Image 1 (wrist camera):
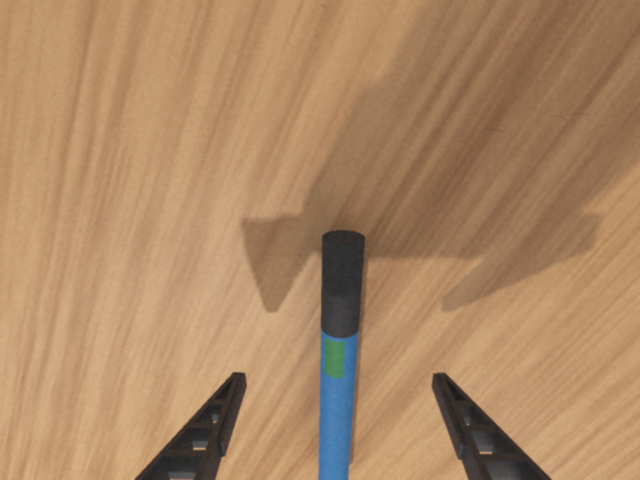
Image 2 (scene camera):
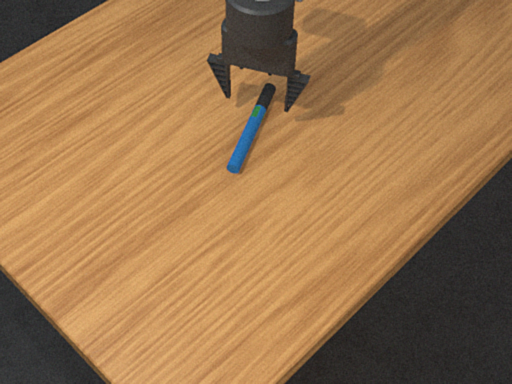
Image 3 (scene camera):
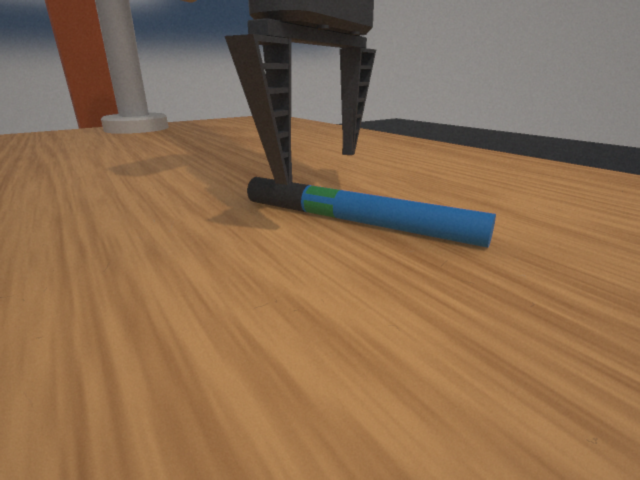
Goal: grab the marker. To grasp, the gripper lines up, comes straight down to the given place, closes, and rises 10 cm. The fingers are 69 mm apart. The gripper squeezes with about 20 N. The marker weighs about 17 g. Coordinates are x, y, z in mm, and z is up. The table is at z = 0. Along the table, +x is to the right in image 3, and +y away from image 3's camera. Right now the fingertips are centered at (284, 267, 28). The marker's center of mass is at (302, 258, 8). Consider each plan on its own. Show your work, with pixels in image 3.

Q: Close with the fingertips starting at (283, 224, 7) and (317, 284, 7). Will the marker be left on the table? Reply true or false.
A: Open fingertips: (319, 233) and (374, 194)
Their height above the table: 7 mm
Way in: clear.
The fingers overlap it by 9 mm from their tips.
Width at the pads: 15 mm
Once gripped, the pads press on it head-on.
Weight: about 17 g
Center of mass: (354, 206), 0 mm horizontally from the middle of where it's gripped
The pads can hold that.
Answer: false

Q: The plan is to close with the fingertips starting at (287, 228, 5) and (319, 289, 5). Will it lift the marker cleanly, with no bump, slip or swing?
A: Open fingertips: (327, 234) and (377, 195)
Their height above the table: 5 mm
Way in: clear.
The fingers overlap it by 11 mm from their tips.
Width at the pads: 15 mm
Once gripped, the pads press on it head-on.
Weight: about 17 g
Center of mass: (354, 206), 1 mm horizontally from the middle of where it's gripped
The pads can hold that.
Answer: Yes.

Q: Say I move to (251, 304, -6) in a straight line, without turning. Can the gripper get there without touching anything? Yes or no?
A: Path of the gripper's tip: (320, 166) to (273, 205)
Height above the table: 28 mm to -6 mm
After 50 mm, a finger hits the table at (303, 185).
Answer: No
